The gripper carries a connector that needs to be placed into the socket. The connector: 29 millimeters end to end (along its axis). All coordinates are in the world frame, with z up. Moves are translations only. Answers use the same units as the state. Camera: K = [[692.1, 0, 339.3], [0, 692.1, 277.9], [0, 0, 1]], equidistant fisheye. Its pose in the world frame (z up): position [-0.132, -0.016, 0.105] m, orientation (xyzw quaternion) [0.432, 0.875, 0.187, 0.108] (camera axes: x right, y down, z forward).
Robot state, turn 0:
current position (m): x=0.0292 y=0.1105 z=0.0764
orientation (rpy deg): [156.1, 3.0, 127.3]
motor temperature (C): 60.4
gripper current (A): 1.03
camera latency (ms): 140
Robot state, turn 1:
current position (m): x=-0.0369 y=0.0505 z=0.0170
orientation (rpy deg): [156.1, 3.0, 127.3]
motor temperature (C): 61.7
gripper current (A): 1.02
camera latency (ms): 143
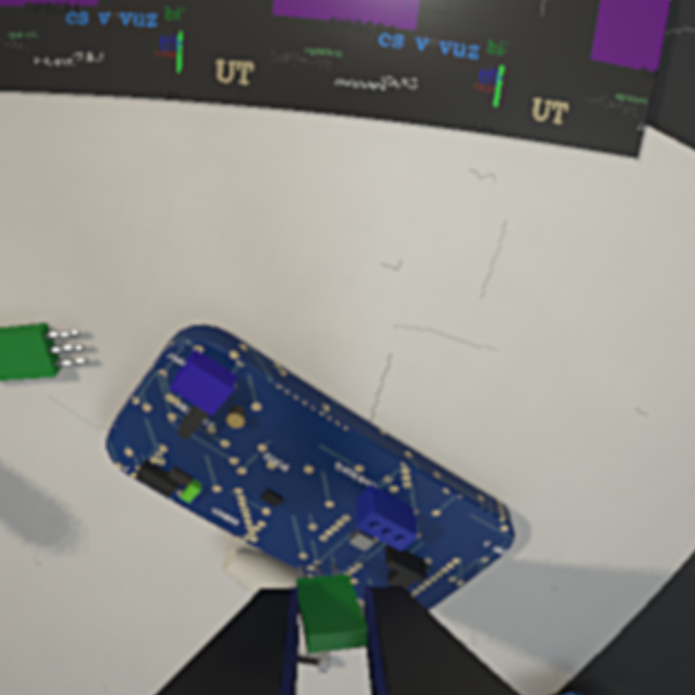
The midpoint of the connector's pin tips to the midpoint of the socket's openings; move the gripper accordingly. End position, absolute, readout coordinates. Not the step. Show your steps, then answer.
Now at x=-0.0369 y=0.0505 z=0.0170
Move by x=-0.0167 y=0.0061 z=-0.0019
x: -0.0369 - 0.0167 = -0.0536
y: 0.0505 + 0.0061 = 0.0566
z: 0.0170 - 0.0019 = 0.0151
Answer: x=-0.0536 y=0.0566 z=0.0151

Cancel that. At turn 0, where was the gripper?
x=0.0292 y=0.1105 z=0.0764
